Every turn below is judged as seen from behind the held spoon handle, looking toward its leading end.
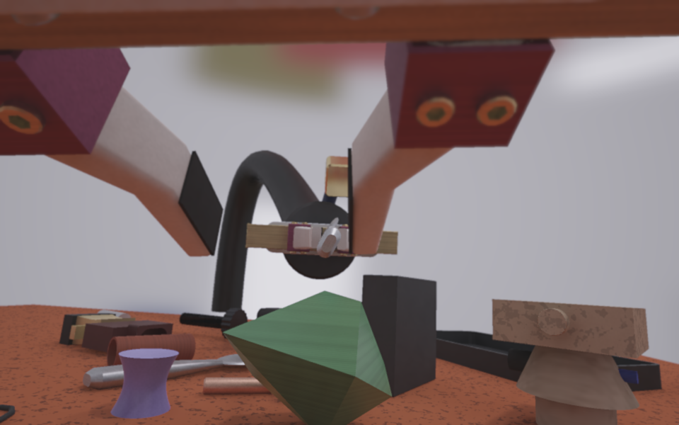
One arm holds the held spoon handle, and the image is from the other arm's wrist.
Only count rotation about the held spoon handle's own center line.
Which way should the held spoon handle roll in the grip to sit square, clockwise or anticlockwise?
clockwise
